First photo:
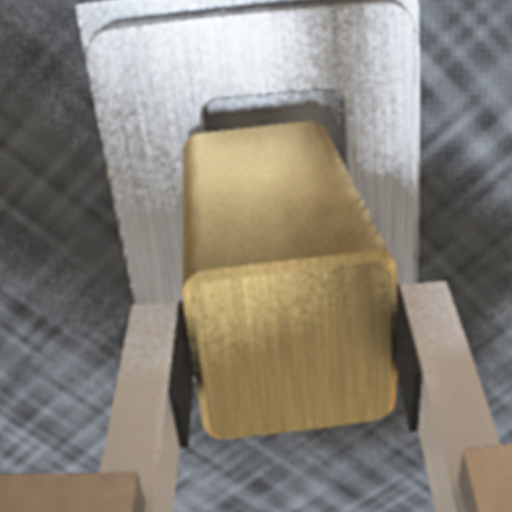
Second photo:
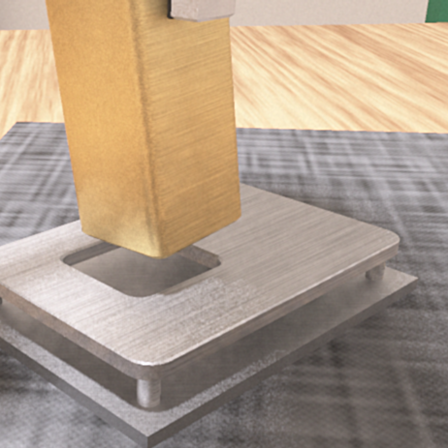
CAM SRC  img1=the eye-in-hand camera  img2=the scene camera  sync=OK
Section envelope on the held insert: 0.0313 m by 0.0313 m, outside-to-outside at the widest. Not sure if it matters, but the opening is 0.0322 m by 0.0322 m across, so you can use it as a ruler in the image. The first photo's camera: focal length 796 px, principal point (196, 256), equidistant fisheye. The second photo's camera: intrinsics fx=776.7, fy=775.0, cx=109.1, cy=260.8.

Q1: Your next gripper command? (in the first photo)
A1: Swing the held insert's rear end 4 degrees left and 5 degrees away from the camera, pivoting on its tip. Shift the held insert 4.4 mm right and 2.8 mm towards the camera. Then push it straight in.

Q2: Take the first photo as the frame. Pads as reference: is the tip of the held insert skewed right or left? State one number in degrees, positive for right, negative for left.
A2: -5
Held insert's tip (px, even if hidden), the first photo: (260, 192)
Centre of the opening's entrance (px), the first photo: (277, 160)
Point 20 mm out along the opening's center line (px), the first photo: (281, 202)
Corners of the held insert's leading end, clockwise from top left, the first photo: (186, 139), (320, 123), (328, 243), (202, 258)
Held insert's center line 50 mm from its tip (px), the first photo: (286, 310)
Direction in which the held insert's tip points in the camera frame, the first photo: [-0.02, -0.45, 0.89]
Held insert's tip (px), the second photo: (161, 226)
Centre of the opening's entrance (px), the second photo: (141, 258)
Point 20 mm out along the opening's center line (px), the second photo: (141, 187)
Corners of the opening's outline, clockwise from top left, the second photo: (55, 257), (143, 225), (228, 260), (138, 299)
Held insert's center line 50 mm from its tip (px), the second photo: (138, 27)
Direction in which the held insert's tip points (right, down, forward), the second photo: [0.13, 0.90, 0.43]
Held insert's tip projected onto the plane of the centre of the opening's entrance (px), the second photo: (160, 261)
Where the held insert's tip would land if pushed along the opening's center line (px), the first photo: (259, 172)
